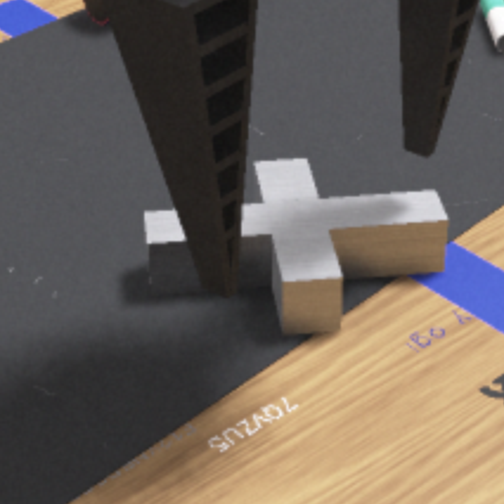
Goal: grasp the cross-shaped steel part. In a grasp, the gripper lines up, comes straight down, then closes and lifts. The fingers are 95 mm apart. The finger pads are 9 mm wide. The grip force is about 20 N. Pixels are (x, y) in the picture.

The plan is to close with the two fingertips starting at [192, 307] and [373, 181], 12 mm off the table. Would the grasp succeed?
Yes
